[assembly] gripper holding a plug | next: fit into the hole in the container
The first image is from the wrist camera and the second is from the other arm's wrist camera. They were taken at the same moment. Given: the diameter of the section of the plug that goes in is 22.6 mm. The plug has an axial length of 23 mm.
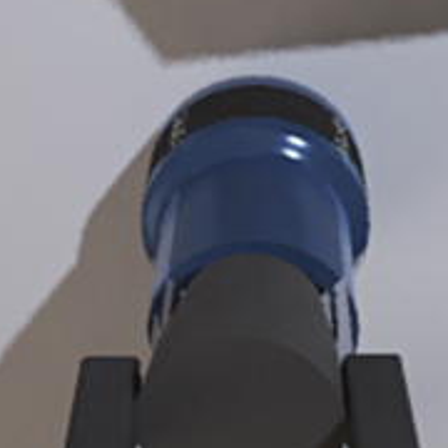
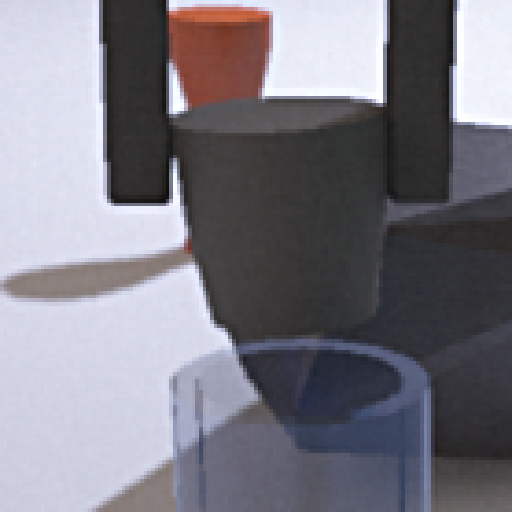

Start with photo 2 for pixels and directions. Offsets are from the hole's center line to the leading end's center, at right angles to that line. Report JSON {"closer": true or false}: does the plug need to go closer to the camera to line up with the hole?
{"closer": true}
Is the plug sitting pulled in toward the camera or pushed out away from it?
Pushed out away from the camera, 6 mm.
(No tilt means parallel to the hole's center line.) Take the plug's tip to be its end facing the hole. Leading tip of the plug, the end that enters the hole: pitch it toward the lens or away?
Away
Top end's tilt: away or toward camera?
away
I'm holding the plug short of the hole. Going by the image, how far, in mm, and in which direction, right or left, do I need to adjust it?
1 mm, right
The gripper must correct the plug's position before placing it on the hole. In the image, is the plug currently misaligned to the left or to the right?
To the left
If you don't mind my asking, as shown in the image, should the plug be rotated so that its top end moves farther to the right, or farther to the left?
Its top end should move 3° farther to the right.
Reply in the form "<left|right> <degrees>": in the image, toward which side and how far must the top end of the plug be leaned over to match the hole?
right 3
